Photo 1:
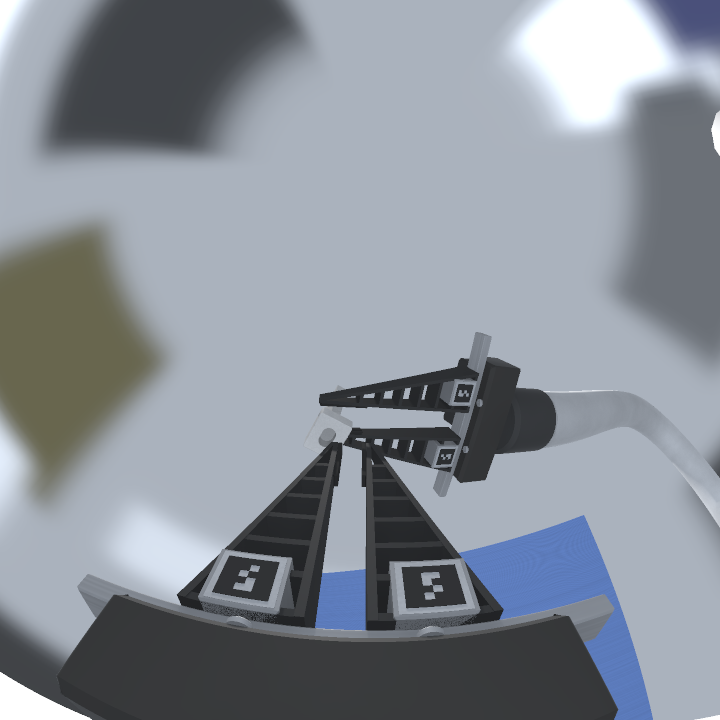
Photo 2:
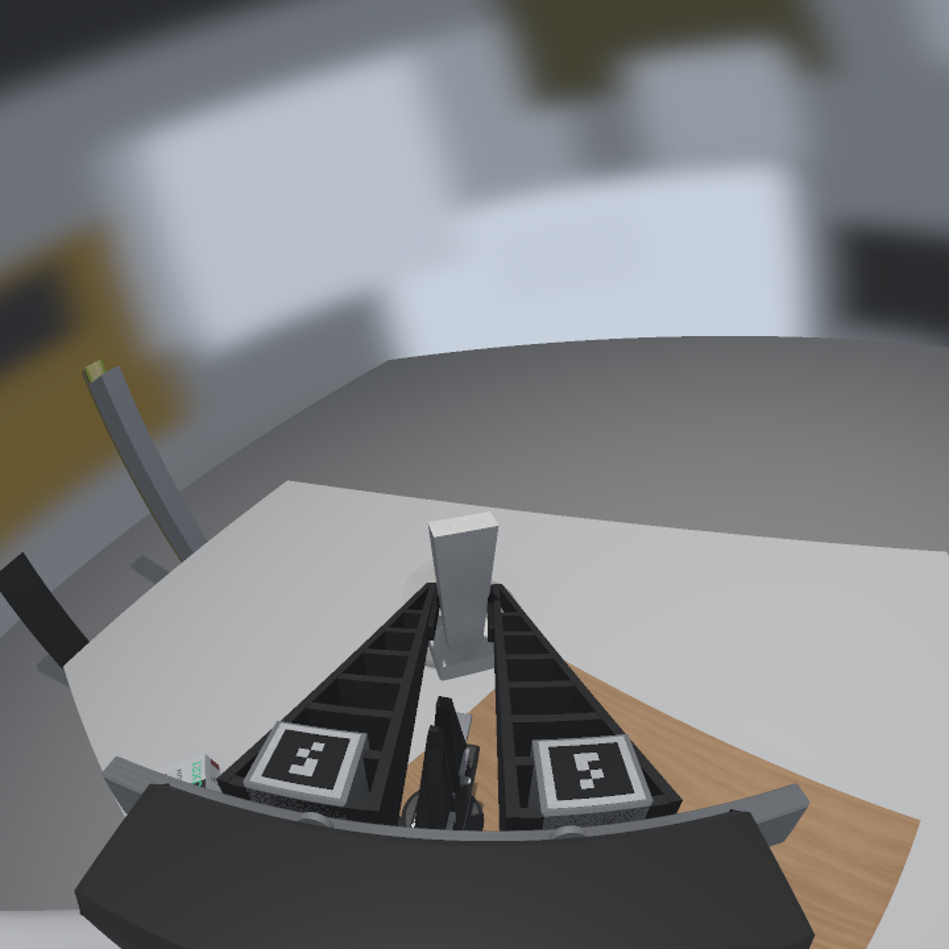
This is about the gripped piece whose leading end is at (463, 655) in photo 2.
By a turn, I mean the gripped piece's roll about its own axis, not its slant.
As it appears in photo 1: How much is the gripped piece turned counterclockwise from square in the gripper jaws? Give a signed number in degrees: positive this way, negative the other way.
-19
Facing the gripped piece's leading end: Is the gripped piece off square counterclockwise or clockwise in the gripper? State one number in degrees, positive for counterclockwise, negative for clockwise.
-19
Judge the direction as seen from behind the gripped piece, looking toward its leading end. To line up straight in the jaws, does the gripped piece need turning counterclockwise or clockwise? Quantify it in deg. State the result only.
19 degrees clockwise
